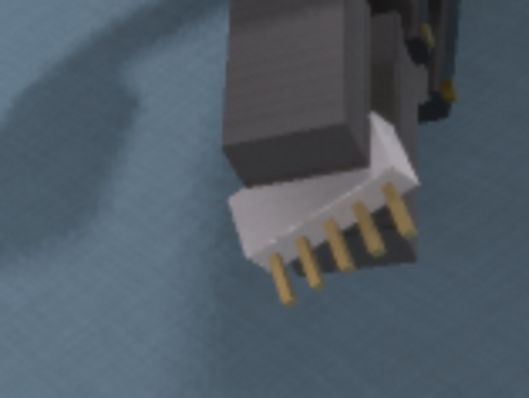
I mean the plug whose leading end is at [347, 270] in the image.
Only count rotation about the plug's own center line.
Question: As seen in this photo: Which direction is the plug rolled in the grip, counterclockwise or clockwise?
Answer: Counterclockwise
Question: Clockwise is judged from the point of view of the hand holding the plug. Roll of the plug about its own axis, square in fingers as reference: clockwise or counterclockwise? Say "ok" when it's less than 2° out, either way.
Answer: Clockwise
